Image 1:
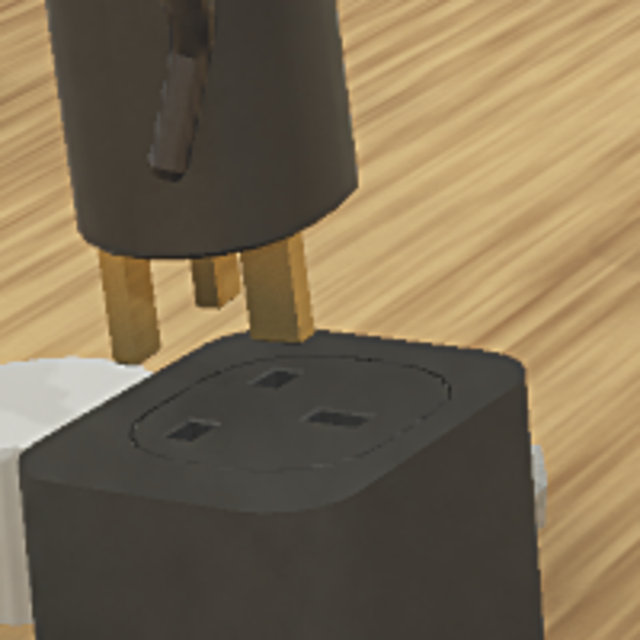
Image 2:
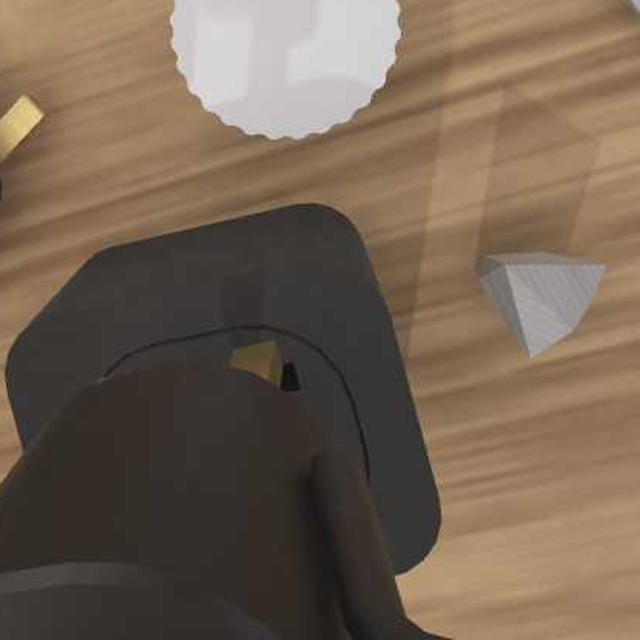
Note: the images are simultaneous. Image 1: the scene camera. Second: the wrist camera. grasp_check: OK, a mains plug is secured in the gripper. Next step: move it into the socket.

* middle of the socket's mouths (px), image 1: (291, 410)
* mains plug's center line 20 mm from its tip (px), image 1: (218, 199)
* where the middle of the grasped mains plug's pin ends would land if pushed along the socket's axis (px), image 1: (243, 403)
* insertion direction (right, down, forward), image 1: [0.07, 0.97, 0.22]

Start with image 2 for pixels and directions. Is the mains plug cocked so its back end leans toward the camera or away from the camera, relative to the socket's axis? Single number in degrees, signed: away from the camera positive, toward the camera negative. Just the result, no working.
0
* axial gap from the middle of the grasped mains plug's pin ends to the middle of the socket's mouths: 10 mm
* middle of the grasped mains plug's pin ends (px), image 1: (237, 334)

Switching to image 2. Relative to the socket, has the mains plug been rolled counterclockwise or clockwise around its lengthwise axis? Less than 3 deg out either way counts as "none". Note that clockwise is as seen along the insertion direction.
none

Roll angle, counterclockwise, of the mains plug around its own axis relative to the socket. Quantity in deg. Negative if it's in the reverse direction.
2
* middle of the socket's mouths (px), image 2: (225, 449)
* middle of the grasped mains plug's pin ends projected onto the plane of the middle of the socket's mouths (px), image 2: (213, 401)

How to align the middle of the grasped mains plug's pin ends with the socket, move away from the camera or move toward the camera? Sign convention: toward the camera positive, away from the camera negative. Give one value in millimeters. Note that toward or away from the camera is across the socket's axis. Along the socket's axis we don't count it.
-7

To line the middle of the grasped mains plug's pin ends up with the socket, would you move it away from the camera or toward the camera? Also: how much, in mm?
7 mm away
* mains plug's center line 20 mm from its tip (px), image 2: (182, 508)
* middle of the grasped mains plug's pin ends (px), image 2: (207, 432)

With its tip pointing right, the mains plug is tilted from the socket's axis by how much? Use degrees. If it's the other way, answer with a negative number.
3

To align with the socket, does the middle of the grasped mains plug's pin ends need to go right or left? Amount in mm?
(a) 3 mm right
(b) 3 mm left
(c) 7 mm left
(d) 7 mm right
a

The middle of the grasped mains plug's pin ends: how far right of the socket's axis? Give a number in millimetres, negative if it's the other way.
-3
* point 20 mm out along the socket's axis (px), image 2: (213, 524)

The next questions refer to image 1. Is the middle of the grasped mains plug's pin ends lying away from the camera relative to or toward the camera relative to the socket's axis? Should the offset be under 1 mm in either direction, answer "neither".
away

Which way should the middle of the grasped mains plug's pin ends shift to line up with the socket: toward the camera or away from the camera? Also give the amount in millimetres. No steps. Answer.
5 mm toward
